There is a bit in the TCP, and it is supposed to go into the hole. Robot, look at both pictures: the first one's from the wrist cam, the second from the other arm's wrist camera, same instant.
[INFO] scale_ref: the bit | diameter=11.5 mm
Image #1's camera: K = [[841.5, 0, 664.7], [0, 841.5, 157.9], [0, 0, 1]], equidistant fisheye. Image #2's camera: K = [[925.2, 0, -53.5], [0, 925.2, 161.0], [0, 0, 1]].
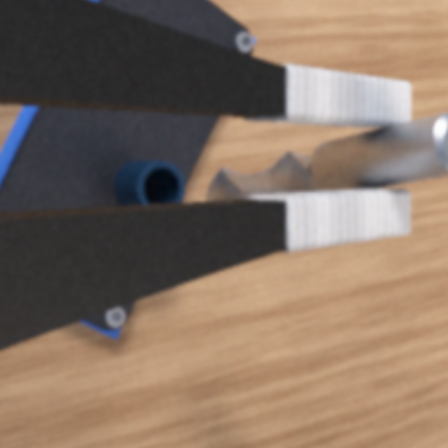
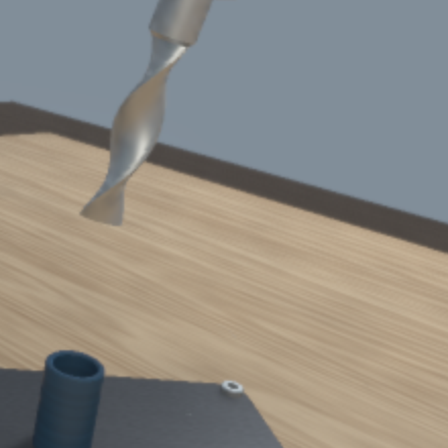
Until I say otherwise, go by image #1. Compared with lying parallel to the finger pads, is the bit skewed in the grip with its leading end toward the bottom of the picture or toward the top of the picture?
Down
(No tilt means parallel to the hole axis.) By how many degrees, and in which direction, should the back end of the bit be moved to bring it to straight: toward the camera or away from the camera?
6°, toward the camera
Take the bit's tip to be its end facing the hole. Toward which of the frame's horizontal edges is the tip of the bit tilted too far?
Toward the bottom edge
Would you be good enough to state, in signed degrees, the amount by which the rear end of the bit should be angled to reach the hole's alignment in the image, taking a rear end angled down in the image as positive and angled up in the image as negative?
+8°
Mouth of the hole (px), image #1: (162,188)
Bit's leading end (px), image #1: (216,193)
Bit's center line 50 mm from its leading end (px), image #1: (336,167)
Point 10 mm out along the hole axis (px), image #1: (173,189)
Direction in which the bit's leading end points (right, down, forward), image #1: [-0.87, 0.13, 0.47]
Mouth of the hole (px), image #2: (75,364)
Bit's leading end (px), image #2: (100,219)
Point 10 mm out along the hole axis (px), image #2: (81,330)
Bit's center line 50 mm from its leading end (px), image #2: (174,28)
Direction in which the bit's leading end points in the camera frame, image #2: [-0.29, 0.90, 0.31]
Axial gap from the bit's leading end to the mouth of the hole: 40.7 mm
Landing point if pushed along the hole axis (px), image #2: (75,364)
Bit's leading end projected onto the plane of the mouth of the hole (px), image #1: (161,188)
